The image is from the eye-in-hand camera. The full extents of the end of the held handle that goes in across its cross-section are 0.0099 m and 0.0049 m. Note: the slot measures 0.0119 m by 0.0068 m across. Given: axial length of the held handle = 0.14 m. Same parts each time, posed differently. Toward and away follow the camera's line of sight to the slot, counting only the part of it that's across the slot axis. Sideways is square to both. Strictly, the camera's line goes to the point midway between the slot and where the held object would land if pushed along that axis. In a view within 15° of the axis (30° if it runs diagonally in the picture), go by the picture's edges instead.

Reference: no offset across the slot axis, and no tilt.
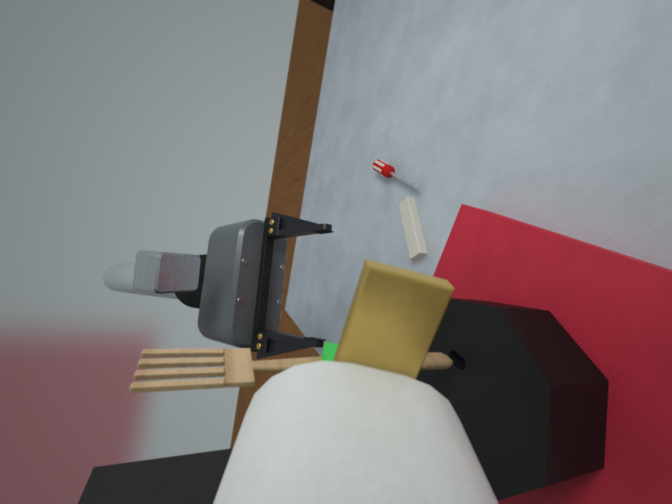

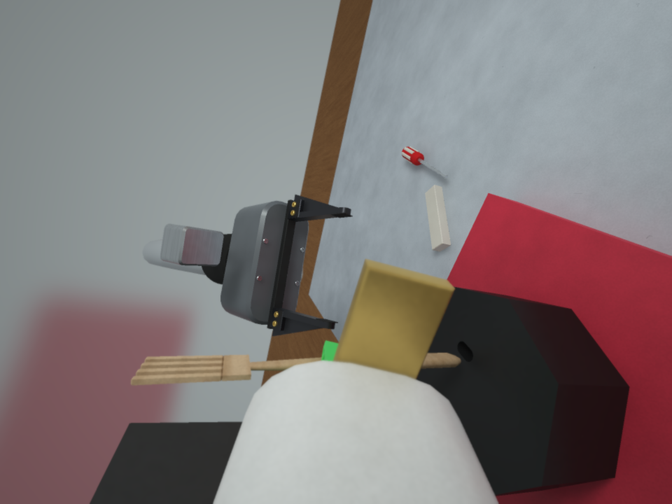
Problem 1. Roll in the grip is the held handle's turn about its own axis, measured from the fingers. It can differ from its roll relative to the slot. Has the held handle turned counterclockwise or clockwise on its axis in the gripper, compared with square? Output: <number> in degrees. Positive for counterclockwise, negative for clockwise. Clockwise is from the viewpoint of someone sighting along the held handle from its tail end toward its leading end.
17
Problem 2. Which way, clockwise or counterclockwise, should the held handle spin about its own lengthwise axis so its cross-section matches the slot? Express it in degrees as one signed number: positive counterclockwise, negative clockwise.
-21
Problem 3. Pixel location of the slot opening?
(464, 351)

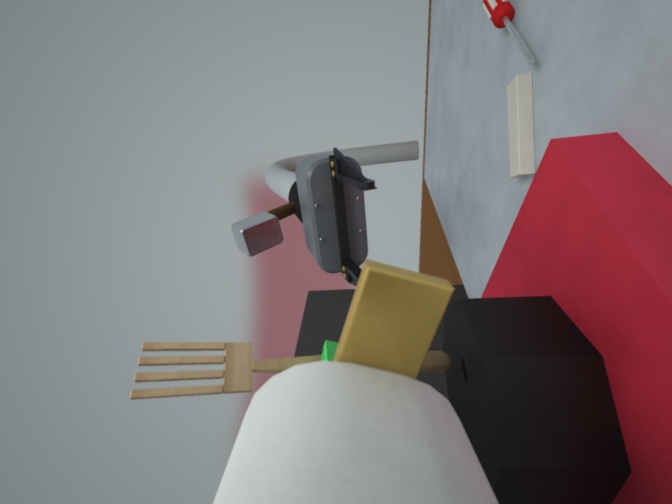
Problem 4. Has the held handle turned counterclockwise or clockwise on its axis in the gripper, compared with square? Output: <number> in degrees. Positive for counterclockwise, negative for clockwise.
-27
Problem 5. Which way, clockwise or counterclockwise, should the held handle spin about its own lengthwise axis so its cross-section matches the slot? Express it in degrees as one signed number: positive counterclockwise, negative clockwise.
-4
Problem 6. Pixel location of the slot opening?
(464, 370)

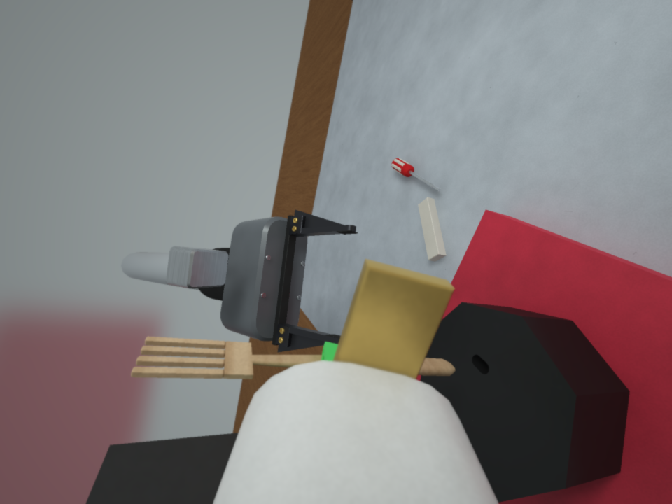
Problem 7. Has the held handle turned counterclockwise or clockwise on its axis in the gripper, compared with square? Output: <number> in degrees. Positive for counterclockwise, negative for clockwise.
0
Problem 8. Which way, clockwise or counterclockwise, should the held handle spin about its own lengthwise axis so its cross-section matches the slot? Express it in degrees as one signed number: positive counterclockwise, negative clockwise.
-2
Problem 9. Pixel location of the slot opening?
(480, 364)

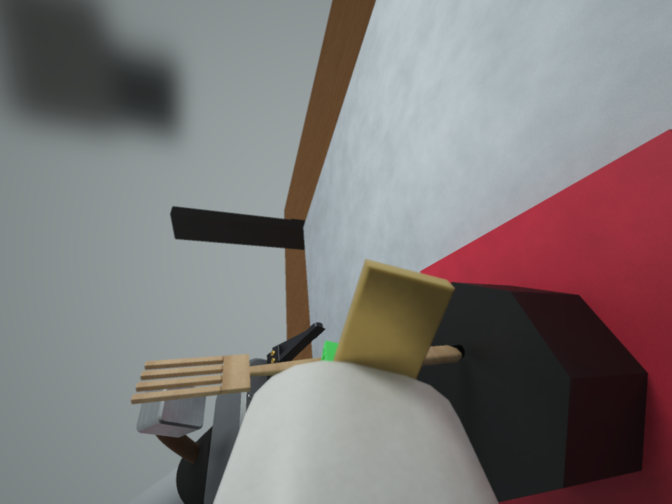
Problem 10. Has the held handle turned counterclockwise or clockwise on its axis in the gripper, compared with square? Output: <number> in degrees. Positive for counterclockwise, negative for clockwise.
0
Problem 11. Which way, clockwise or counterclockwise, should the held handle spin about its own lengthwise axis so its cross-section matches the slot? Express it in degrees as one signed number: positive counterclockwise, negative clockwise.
43
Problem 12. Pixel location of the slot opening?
(457, 351)

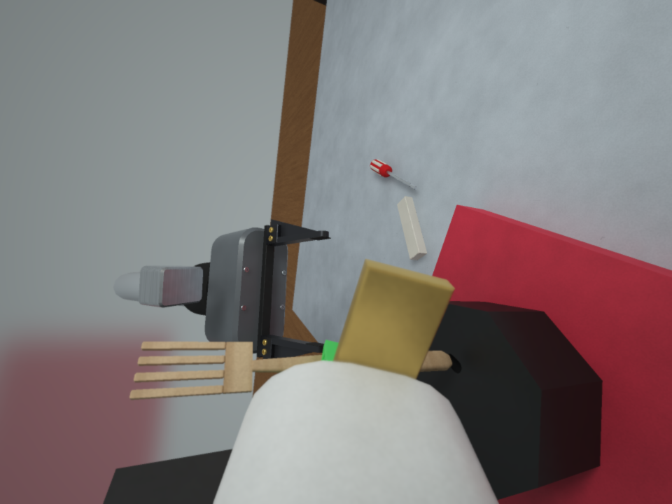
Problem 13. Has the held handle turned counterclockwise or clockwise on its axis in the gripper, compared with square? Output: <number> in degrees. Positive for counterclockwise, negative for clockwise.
-30
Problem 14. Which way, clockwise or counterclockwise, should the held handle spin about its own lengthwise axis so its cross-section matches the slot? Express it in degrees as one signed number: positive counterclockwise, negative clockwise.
30
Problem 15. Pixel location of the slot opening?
(453, 363)

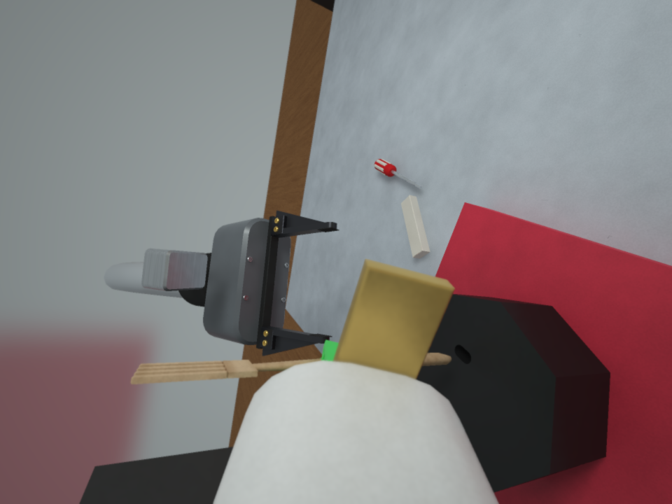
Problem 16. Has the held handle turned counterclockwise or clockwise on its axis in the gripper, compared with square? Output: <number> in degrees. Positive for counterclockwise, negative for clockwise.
28
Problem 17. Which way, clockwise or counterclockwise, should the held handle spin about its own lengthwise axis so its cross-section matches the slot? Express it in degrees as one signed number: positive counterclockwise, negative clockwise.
-28
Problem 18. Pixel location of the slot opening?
(462, 354)

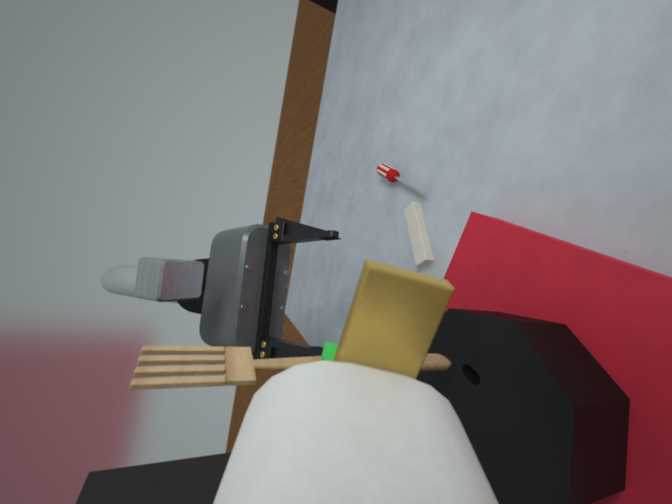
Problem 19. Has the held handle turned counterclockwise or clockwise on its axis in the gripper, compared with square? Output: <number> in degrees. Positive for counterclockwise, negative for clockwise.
0
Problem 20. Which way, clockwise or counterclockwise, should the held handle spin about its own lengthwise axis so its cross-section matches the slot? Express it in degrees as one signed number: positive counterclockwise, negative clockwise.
0
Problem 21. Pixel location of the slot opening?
(470, 374)
